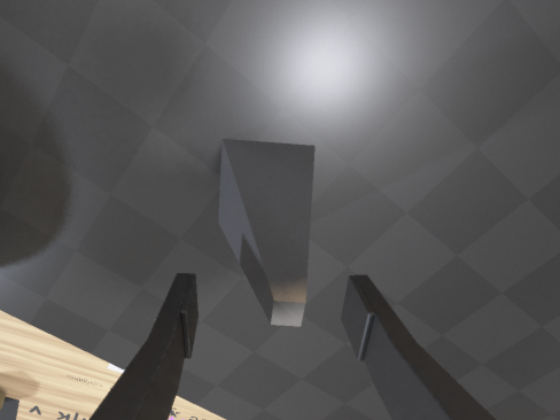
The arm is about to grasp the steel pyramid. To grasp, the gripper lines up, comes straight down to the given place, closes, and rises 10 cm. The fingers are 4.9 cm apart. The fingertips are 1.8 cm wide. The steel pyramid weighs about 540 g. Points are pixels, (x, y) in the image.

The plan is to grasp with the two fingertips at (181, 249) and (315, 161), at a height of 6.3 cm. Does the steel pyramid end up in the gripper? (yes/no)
no
